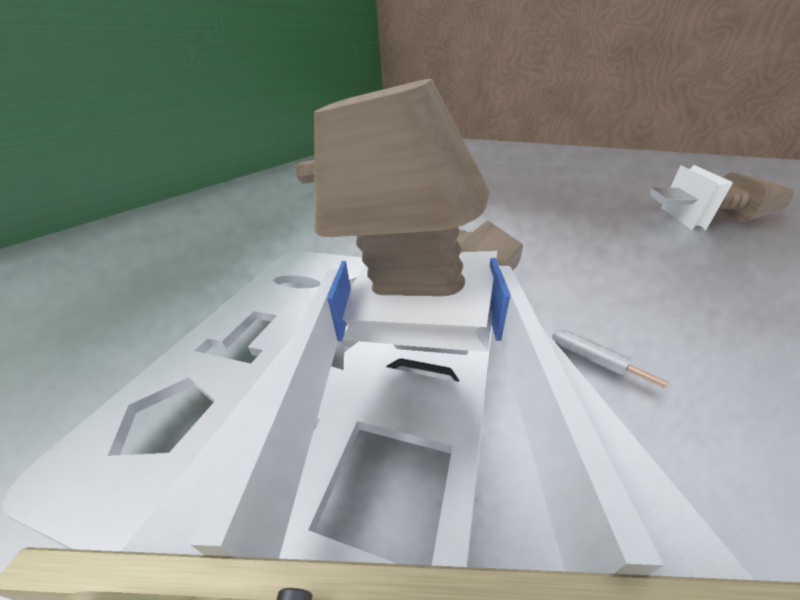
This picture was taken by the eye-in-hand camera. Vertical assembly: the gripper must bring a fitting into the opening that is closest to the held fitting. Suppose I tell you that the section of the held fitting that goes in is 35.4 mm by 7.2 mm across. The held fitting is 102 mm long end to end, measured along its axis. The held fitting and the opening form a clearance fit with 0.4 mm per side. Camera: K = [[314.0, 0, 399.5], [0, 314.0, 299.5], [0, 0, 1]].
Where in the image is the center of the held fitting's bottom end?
[431, 346]
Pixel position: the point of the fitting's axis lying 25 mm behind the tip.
[422, 306]
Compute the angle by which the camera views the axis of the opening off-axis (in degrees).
41
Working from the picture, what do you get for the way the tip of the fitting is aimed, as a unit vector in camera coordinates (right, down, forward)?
[0.22, 0.77, 0.60]
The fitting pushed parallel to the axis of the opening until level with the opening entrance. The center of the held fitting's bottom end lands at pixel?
[431, 363]
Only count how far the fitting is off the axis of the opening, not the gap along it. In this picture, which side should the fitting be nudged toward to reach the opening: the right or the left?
It should be nudged toward the left.
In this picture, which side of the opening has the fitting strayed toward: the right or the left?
It has strayed toward the right.
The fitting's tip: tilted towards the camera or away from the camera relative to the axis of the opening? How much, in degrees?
2° away
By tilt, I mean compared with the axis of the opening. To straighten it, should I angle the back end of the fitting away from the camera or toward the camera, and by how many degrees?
Away from the camera, 2 degrees
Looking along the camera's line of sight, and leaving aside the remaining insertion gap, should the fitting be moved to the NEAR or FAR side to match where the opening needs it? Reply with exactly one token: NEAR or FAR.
NEAR
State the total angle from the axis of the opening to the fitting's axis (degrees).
10
